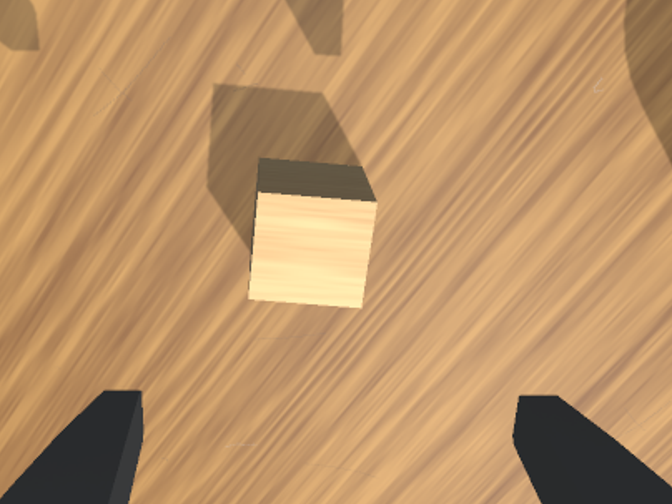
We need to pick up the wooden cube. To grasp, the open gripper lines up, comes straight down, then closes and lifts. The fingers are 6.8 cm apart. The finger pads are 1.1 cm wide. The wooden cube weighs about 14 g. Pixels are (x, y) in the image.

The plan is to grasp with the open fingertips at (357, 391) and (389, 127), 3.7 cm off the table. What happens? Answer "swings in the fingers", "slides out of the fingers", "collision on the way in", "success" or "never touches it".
never touches it
